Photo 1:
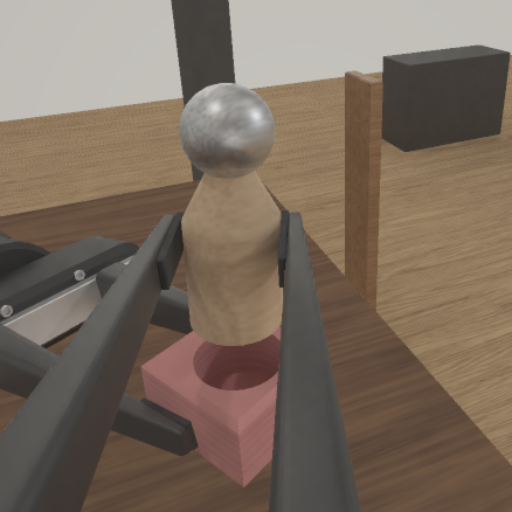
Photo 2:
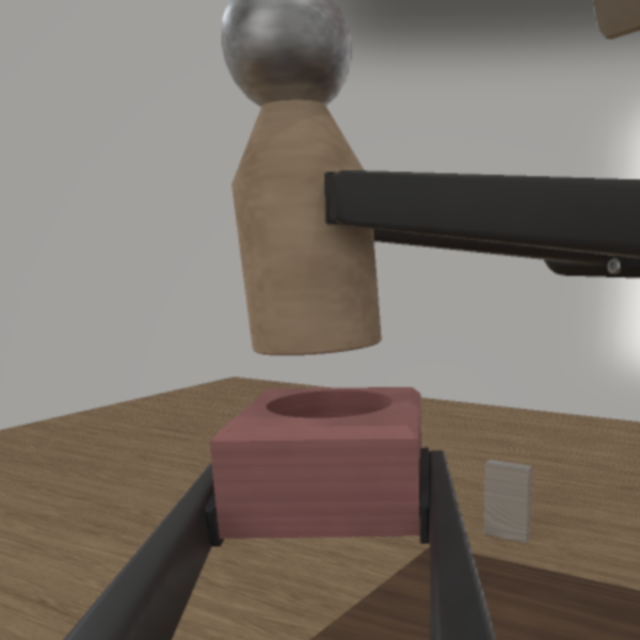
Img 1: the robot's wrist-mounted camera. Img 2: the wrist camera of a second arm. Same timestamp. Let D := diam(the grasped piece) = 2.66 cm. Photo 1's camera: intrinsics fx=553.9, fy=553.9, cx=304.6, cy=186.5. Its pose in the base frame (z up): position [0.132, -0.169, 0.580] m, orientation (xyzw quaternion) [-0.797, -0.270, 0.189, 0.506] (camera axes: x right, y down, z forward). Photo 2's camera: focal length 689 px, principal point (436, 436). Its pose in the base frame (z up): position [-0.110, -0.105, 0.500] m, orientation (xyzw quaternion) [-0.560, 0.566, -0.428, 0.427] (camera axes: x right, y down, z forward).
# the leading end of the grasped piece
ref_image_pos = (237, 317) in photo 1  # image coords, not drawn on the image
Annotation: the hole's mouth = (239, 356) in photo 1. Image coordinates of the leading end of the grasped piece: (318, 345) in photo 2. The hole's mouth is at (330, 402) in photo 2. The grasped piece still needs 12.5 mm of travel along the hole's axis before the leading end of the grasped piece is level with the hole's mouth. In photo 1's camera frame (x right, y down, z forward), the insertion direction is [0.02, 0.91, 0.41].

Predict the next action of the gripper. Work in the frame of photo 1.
Move the grasped piece 0.20 cm nearer to the camera. Then slide it straight in.
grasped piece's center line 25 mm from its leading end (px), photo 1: (233, 240)
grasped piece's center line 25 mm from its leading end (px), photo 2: (305, 219)
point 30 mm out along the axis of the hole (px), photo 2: (322, 258)
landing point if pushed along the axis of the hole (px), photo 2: (321, 404)
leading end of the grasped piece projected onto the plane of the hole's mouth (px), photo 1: (240, 351)
